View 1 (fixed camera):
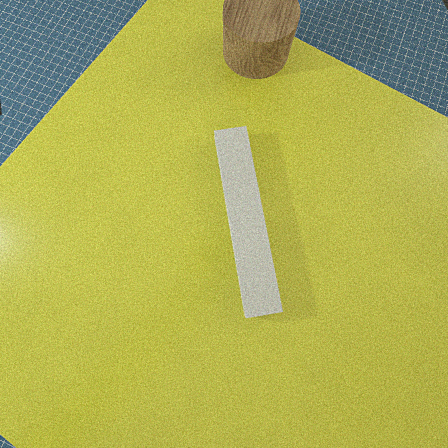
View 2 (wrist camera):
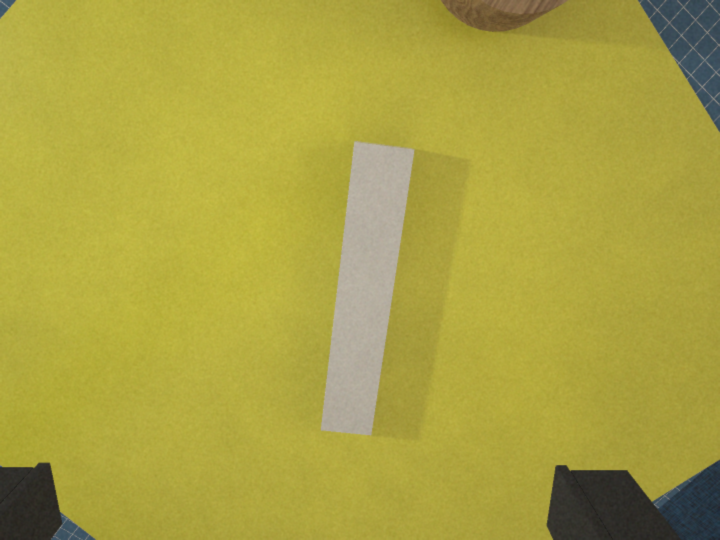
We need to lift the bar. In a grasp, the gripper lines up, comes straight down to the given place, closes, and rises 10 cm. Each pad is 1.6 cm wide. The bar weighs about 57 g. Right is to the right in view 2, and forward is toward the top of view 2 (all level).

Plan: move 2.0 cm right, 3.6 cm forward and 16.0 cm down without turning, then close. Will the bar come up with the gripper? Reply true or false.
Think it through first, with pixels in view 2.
Open fingertips: (269, 203) and (476, 205)
Their height above the table: 0.4 cm
Way in: clear.
The fingers overlap it by 1.1 cm from their tips.
Width at the pads: 2.9 cm
Once gripped, the pads press on it about 5° from head-on.
Weight: about 57 g
Center of mass: (363, 297), 4.9 cm horizontally from the middle of where it's gripped
The pads can hold that.
Answer: true

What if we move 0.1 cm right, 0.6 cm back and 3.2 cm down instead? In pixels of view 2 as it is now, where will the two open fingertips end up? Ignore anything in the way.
(131, 426) and (508, 428)
